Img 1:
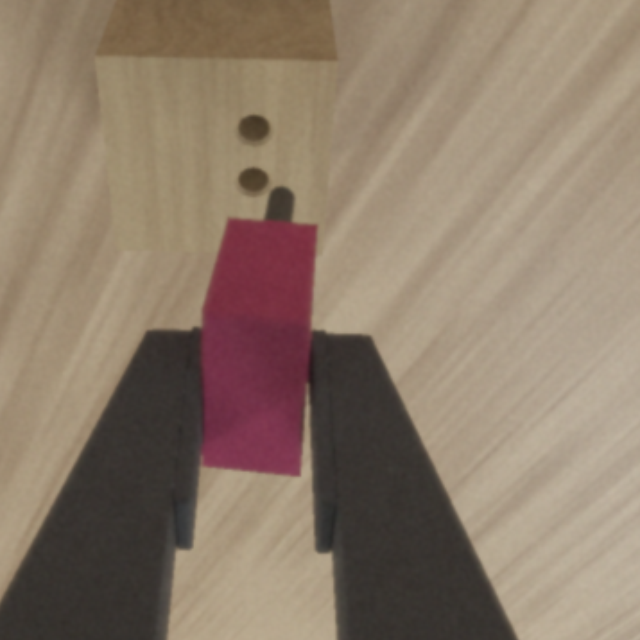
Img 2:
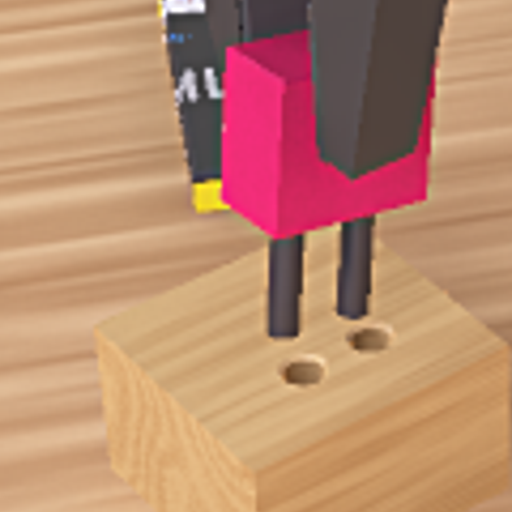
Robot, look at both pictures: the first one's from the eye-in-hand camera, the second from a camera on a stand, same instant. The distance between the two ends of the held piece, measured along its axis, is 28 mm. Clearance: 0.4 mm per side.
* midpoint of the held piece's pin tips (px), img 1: (280, 227)
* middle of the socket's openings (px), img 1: (253, 156)
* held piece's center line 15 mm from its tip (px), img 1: (268, 304)
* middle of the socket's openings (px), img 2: (337, 353)
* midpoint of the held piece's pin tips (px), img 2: (317, 321)
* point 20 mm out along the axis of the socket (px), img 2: (327, 189)
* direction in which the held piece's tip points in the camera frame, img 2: [-0.12, 0.88, 0.47]
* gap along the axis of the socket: 8 mm
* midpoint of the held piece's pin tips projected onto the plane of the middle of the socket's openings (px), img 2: (322, 387)
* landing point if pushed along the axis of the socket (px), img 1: (280, 183)

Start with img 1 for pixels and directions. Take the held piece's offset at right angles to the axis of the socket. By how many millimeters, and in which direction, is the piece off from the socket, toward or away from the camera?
4 mm away from the camera

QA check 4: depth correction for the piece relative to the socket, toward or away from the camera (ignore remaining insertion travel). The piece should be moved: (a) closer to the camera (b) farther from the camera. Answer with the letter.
a

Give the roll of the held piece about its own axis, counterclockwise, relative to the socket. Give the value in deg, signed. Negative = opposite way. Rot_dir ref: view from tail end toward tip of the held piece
0

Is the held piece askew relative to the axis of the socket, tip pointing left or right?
right

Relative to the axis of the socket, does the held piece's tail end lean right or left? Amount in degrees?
left, 5°

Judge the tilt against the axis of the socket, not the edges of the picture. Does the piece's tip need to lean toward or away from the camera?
It needs to lean toward the camera.

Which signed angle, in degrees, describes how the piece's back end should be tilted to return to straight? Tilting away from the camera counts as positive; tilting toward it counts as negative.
+11°

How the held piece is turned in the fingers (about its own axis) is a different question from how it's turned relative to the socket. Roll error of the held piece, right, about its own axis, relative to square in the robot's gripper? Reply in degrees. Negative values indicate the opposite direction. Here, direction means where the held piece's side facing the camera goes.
+1

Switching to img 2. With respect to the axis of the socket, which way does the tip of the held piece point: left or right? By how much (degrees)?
left, 6°

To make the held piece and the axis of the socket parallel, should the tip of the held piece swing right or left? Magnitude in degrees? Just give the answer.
right, 6°

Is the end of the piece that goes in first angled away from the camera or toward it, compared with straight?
toward

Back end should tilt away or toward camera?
toward
